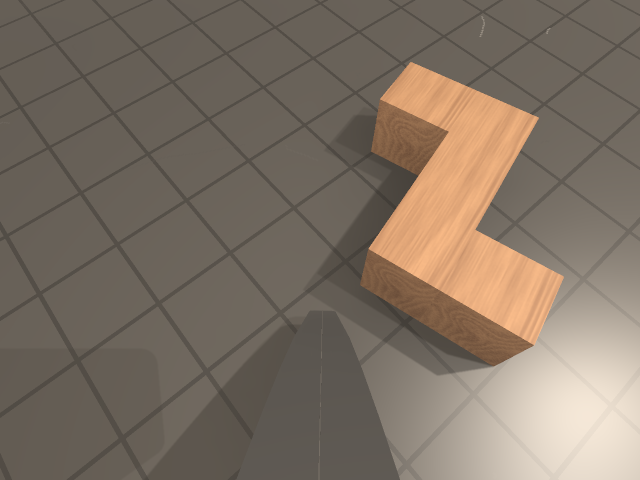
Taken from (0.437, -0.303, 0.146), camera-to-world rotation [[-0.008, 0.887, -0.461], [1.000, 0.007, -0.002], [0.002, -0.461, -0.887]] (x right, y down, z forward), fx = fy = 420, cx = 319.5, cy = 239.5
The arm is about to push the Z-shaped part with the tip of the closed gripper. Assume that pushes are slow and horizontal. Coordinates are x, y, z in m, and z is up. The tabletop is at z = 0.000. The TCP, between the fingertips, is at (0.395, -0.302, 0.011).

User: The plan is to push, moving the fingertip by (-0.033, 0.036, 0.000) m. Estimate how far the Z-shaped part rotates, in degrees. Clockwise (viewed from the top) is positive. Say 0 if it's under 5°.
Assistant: 0

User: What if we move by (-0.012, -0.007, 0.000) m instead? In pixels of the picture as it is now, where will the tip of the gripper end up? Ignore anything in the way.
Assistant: (300, 282)
